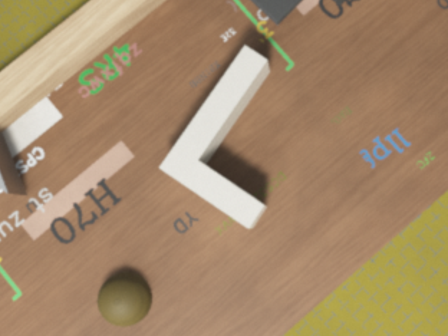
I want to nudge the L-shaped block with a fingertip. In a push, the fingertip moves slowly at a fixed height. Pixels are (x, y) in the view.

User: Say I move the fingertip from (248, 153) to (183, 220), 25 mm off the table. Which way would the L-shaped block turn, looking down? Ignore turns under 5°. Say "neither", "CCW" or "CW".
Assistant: CW
